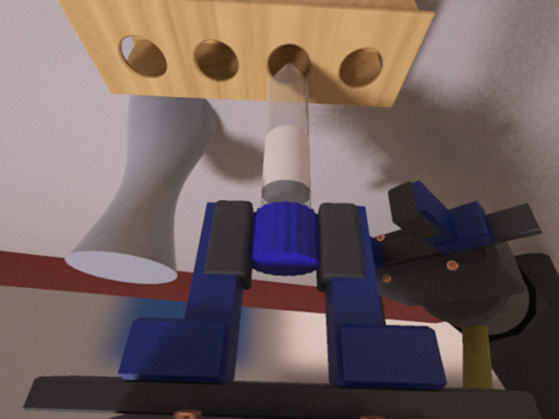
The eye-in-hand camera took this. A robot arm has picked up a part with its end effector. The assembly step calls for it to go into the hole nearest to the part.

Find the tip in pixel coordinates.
[289, 67]
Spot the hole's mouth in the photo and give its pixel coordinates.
[289, 67]
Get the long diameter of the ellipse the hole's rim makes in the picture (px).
43
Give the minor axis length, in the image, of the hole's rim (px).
41
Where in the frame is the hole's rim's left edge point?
[268, 66]
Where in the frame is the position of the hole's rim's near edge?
[289, 45]
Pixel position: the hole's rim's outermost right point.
[310, 67]
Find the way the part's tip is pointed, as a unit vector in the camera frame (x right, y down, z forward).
[0.03, -0.87, 0.50]
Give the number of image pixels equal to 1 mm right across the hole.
2.2
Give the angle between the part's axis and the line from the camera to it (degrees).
31.9
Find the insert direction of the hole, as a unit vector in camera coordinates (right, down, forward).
[0.03, -0.87, 0.50]
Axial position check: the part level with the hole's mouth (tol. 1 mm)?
Yes
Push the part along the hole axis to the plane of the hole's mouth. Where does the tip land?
[289, 67]
